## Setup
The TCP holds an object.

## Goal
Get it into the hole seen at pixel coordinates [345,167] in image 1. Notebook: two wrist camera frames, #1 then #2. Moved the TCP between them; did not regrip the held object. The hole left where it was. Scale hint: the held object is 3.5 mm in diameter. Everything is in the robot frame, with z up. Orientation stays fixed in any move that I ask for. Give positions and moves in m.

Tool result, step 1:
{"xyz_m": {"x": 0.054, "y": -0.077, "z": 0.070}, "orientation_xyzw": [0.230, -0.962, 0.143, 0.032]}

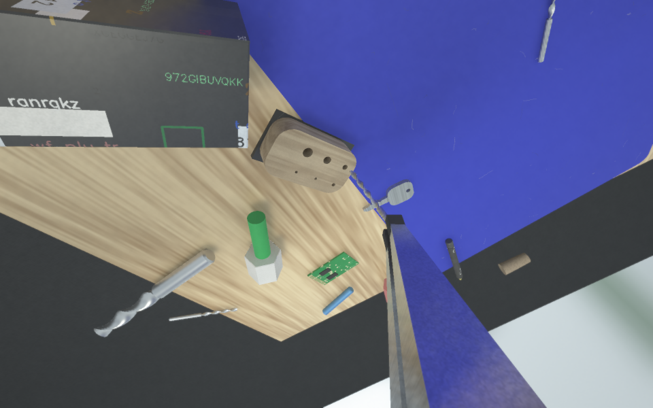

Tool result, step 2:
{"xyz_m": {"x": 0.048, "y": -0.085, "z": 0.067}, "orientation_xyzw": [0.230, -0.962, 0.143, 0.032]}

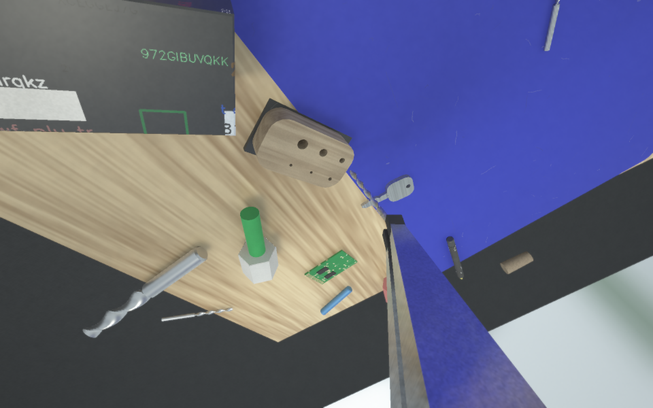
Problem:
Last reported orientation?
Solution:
[0.230, -0.962, 0.143, 0.032]
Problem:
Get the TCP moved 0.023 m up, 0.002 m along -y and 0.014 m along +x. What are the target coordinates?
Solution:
{"x": 0.062, "y": -0.087, "z": 0.090}
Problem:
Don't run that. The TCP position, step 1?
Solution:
{"x": 0.054, "y": -0.077, "z": 0.070}
